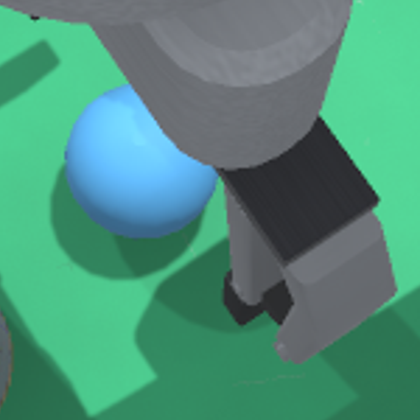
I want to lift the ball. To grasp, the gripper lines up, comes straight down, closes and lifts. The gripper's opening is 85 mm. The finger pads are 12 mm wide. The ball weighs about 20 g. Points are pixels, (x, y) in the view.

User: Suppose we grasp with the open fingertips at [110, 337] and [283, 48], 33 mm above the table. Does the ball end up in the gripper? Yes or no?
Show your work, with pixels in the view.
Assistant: Way in: clear.
The fingers overlap it by 3 mm from their tips.
They meet a corner or a slope.
That's too steep for friction to hold.
Answer: No
